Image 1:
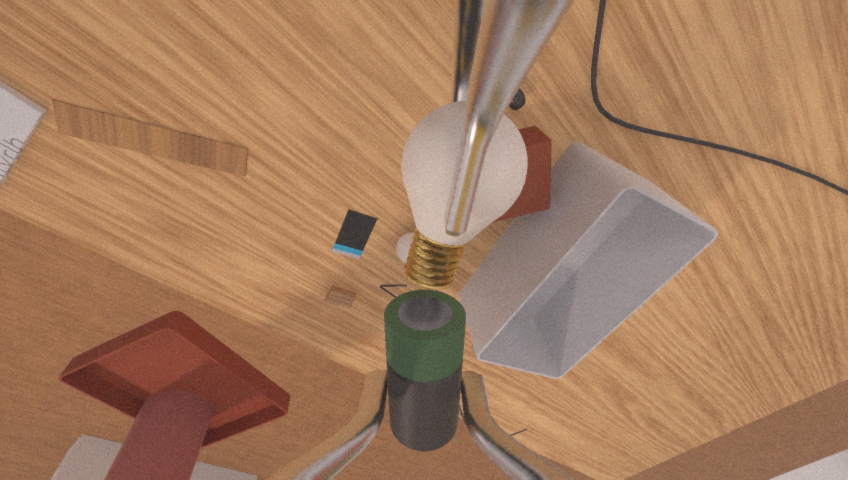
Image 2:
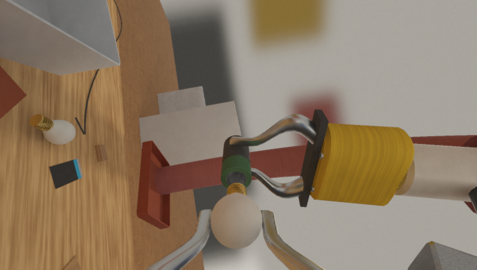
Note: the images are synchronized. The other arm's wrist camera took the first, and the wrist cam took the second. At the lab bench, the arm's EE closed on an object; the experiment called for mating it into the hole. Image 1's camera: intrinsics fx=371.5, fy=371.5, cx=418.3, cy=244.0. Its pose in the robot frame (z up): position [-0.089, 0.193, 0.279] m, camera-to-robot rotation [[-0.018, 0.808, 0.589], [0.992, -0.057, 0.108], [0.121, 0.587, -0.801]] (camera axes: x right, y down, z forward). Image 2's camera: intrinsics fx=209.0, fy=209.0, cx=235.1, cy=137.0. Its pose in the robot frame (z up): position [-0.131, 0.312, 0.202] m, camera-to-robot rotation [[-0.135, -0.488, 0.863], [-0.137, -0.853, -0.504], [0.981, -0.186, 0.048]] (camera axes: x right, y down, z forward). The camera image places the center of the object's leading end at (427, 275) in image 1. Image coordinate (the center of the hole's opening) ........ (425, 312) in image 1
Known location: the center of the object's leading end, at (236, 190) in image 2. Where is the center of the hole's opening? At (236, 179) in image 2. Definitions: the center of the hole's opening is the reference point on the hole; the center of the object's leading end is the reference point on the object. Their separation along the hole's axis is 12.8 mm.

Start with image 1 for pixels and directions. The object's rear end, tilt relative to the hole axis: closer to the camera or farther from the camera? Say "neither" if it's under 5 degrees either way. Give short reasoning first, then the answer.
Leading end at (427, 275)
10 mm back along its center line: (438, 244)
If it were straight, that would be at (428, 243)
The difference has a component of 0.2 px farther from the camera
At about 1.82 px/mm, that's 0.2 / 1.82 = 0.1 mm
Its rear end leans asin(0.1 / 10) = 1° that way, so its leading end points closer to the camera
Answer: neither
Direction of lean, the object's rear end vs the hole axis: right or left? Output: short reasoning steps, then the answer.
Leading end at (427, 275)
10 mm back along its center line: (438, 244)
If it were straight, that would be at (428, 243)
The difference has a component of 9.7 px right
At about 3.86 px/mm, that's 9.7 / 3.86 = 2.5 mm
Its rear end leans asin(2.5 / 10) = 14° that way, so its leading end points left
Answer: Right
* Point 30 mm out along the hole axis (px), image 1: (426, 217)
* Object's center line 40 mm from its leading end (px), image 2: (236, 230)
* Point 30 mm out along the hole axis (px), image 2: (236, 211)
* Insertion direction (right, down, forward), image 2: [0.00, -0.51, 0.86]
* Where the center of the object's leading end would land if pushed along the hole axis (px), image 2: (236, 178)
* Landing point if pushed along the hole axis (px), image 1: (427, 313)
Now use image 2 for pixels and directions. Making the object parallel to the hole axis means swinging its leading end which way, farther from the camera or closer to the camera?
Closer
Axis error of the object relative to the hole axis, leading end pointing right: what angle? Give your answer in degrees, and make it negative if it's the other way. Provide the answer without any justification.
+1
